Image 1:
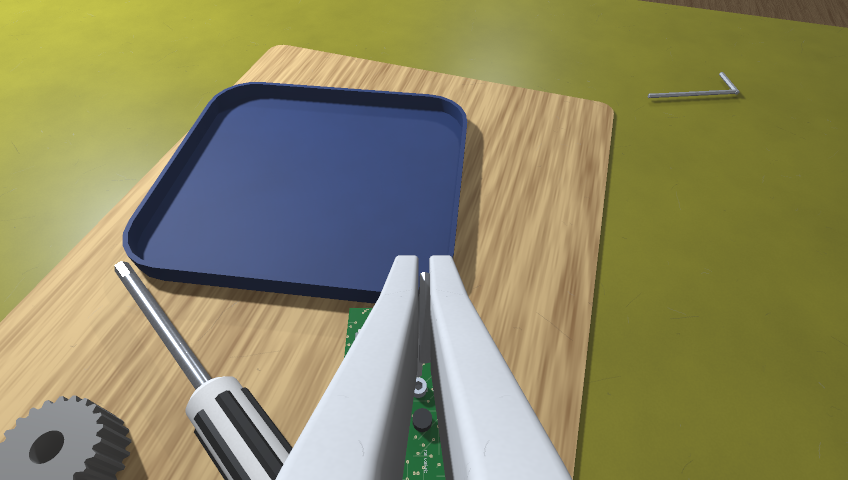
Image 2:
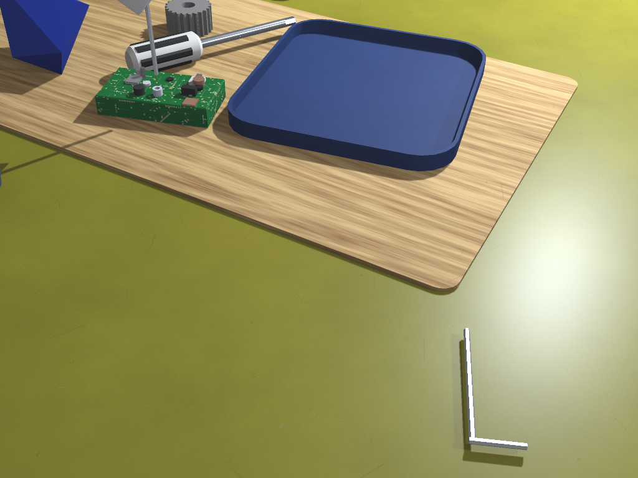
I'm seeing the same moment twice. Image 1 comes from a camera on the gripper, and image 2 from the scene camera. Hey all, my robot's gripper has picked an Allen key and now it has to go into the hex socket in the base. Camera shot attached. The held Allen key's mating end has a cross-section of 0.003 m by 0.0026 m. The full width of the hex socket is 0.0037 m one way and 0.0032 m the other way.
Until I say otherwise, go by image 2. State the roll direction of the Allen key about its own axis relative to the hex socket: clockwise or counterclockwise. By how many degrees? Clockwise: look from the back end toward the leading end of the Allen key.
Hard to tell from this view: somewhere between 26° clockwise and 5° counterclockwise. A closer look or another angle would help.
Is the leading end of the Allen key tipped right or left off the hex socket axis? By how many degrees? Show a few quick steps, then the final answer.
Leading end at (156, 74)
30 mm back along its center line: (150, 31)
If it were straight, that would be at (151, 30)
The difference has a component of 0.7 px left
At about 1.64 px/mm, that's 0.7 / 1.64 = 0.4 mm
Its back end leans asin(0.4 / 30) = 1° that way, so its leading end points right
Answer: 1° right
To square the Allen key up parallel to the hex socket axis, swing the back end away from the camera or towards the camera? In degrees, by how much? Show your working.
If it were straight, the Allen key would be seen about 63° from end-on
It's seen about 61° from end-on
Its back end leans 63 - 61 = 2° towards the camera, so its leading end points away from the camera
Answer: 2° away
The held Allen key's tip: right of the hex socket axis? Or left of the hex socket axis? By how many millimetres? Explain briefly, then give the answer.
Leading end at (156, 74), hex socket at (157, 88)
Gap along the axis ≈ 10.1 mm
Pushed straight in, it lands at (158, 88)
Its miss has a component of 0.9 px right
Scale that way ≈ 1.55 px/mm
Offset = 0.9 / 1.55 = 0.6 mm
Answer: 0.6 mm right
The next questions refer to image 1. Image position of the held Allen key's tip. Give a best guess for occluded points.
(418, 373)
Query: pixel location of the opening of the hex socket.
(418, 385)
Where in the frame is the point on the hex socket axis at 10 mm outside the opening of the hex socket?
(418, 375)
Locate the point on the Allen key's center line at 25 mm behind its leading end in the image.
(420, 344)
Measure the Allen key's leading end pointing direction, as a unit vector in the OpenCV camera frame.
[-0.04, 0.61, 0.79]
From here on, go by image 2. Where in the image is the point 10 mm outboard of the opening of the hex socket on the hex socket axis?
(155, 74)
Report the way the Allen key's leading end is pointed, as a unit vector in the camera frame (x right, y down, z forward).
[-0.01, 0.75, 0.67]
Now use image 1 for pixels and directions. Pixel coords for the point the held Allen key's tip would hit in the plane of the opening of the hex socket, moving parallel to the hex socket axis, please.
(418, 383)
